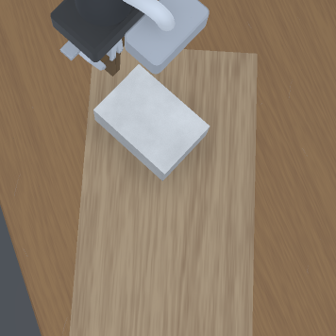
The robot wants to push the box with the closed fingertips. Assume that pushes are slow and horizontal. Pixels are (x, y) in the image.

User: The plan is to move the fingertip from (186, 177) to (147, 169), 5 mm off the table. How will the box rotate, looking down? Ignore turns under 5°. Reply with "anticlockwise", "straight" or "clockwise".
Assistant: clockwise
